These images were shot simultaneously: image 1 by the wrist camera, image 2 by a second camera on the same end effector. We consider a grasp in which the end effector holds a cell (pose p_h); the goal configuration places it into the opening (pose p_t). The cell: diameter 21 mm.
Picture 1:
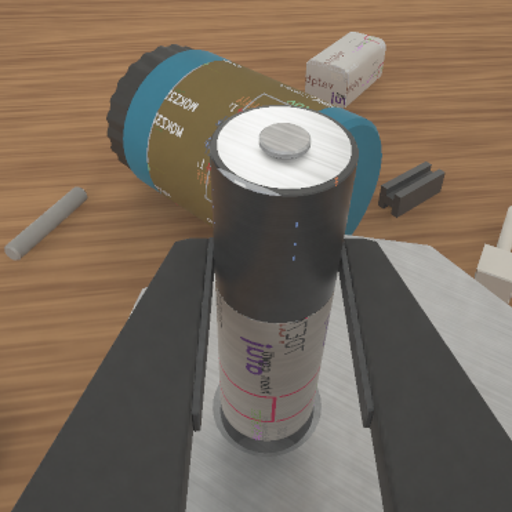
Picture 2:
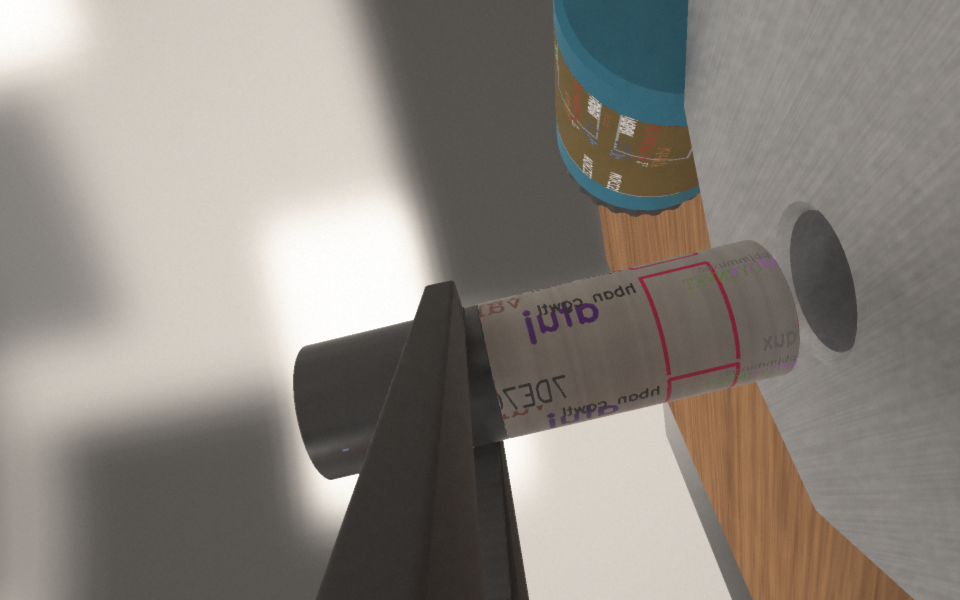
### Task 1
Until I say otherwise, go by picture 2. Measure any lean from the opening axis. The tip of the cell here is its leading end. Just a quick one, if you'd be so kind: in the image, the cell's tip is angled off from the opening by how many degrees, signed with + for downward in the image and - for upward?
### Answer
-2°
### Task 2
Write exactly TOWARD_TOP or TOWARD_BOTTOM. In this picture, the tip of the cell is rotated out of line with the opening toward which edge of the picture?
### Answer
TOWARD_TOP
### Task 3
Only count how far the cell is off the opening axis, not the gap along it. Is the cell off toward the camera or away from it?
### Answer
toward
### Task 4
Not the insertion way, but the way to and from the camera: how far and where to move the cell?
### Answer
2.2 mm farther from the camera
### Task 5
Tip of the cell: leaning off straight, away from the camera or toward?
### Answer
Away
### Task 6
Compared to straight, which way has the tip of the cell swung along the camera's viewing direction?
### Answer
Away from the camera
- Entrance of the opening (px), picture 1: (267, 403)
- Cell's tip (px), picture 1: (267, 394)
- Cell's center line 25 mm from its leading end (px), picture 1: (272, 329)
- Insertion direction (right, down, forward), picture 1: [-0.04, 0.80, 0.60]
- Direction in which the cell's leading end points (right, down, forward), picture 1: [-0.06, 0.75, 0.66]
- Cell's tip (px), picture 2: (764, 306)
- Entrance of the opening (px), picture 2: (811, 283)
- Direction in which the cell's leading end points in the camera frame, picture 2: [0.97, -0.23, -0.03]
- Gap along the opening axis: 8.3 mm
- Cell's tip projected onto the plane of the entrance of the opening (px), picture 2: (820, 295)
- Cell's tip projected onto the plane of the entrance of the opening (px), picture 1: (267, 414)
